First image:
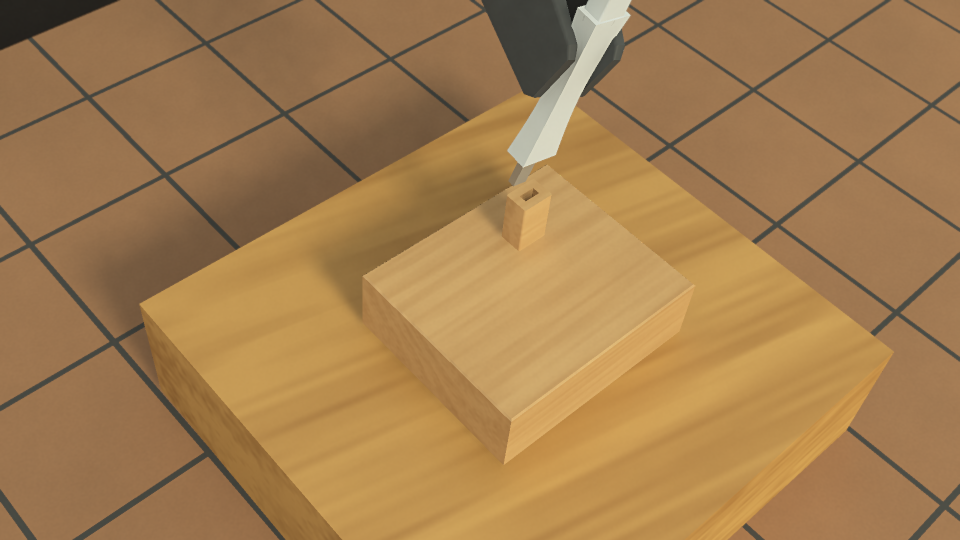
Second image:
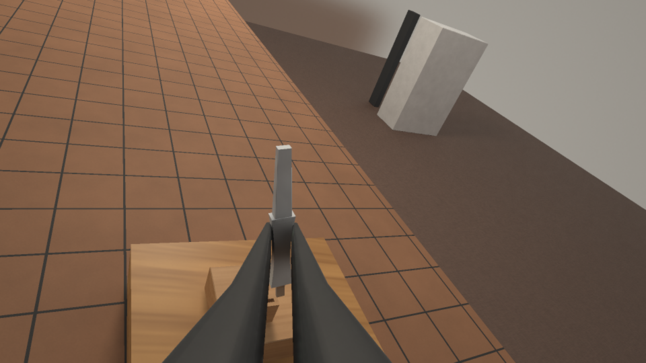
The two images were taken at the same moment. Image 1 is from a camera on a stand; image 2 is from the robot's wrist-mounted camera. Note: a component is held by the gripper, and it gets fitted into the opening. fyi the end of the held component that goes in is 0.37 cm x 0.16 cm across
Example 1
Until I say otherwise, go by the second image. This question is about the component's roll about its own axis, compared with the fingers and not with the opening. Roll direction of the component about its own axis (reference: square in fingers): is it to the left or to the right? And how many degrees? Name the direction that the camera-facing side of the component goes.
Right, 18°

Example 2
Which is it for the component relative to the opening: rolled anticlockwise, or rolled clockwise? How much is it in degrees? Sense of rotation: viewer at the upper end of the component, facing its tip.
Clockwise, 1°

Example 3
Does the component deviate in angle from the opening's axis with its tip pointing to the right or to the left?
Right

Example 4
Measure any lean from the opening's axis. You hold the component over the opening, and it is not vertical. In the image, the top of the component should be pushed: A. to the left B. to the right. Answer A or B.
B
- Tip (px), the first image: [516, 181]
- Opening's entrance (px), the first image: [529, 194]
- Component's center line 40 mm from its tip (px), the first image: [595, 29]
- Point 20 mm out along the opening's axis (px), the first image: [540, 124]
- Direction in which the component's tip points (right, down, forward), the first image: [-0.33, 0.63, 0.70]
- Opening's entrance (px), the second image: [270, 300]
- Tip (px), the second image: [279, 295]
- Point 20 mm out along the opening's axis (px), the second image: [282, 270]
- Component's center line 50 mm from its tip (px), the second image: [282, 202]
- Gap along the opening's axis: 5 mm
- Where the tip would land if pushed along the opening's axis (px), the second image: [277, 302]
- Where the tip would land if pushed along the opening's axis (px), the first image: [514, 197]

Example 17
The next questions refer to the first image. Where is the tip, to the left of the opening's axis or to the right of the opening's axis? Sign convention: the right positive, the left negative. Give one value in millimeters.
-3

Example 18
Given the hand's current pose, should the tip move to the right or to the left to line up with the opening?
Right
